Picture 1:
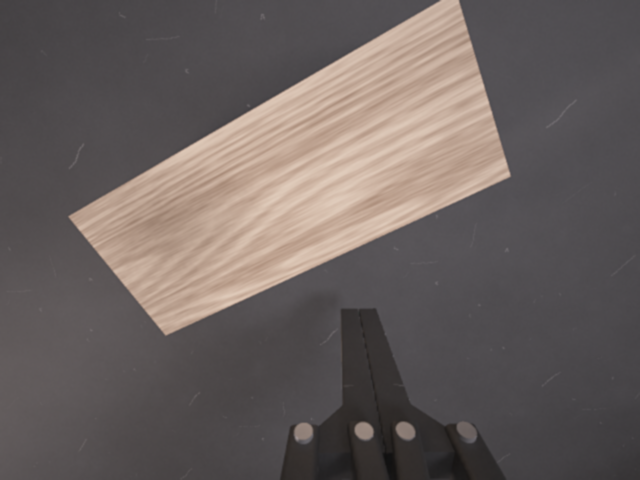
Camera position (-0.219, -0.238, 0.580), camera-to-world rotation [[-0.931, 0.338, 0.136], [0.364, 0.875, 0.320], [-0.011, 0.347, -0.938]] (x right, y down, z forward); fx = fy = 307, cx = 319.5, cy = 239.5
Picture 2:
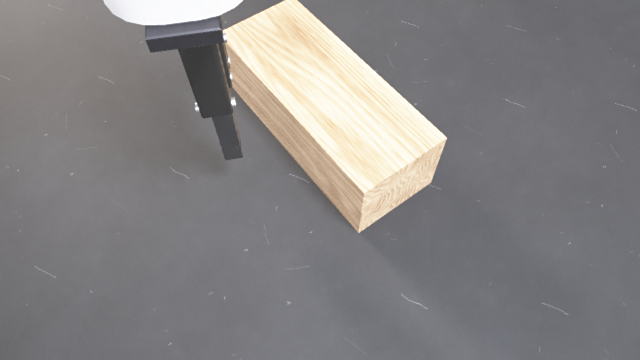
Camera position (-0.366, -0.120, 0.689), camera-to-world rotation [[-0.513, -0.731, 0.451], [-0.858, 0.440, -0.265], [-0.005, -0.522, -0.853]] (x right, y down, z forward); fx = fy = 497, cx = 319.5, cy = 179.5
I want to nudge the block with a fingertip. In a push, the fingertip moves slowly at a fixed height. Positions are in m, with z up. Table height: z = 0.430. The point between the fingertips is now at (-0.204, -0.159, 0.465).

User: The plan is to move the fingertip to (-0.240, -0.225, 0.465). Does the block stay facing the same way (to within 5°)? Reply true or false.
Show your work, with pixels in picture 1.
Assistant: The push goes from (358, 318) to (394, 139).
In picture 1, it goes mostly up.
The center of mass is at (289, 185). Projected to the push's height, it's at (286, 190).
The push's line passes right of the center of mass.
Pushing up, right of the center of mass, turns it counterclockwise.
Answer: false

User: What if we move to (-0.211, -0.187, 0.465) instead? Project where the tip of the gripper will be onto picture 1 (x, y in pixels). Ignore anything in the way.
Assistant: (351, 259)
